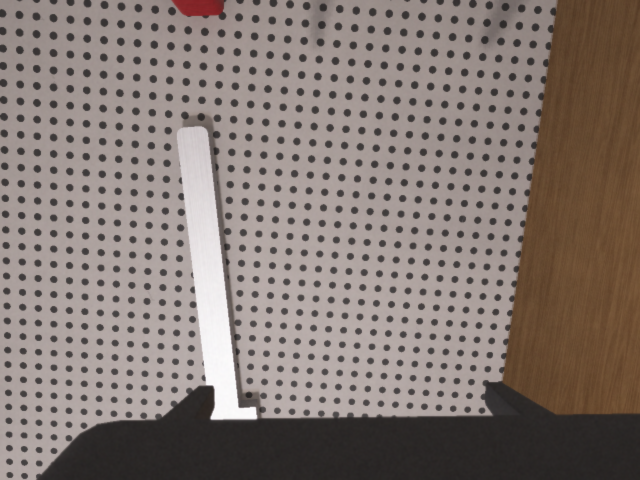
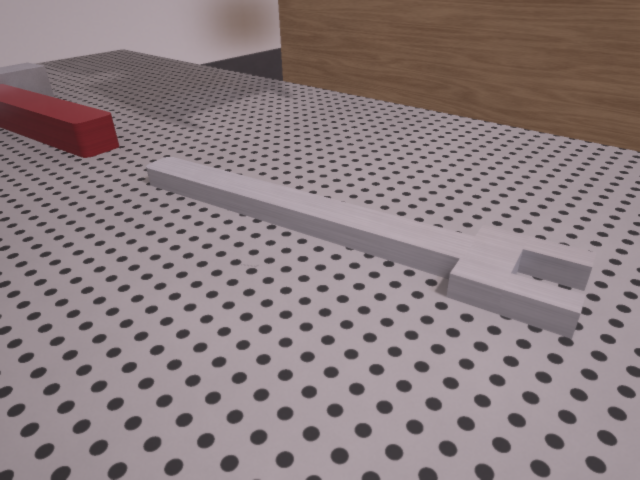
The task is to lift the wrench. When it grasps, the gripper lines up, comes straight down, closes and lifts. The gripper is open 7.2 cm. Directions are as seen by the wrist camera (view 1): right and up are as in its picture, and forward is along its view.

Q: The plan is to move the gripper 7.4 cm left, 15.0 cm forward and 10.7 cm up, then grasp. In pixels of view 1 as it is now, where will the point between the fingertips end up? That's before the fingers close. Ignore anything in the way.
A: (212, 132)

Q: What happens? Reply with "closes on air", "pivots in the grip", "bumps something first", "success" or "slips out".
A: pivots in the grip

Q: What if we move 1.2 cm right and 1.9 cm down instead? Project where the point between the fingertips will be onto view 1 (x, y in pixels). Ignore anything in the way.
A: (397, 466)

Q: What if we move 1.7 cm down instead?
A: (350, 459)

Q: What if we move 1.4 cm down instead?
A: (350, 446)
